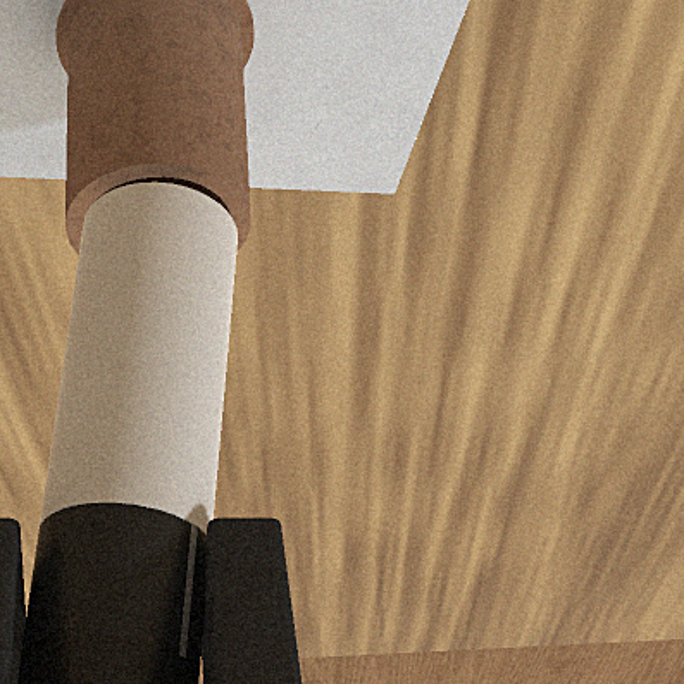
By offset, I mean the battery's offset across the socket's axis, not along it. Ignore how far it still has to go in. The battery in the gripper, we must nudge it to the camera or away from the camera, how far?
Away from the camera, 12.8 mm.

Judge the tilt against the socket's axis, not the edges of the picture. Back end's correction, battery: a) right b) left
a

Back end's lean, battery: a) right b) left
b

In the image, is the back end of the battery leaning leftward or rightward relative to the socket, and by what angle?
Leftward, 6.2°
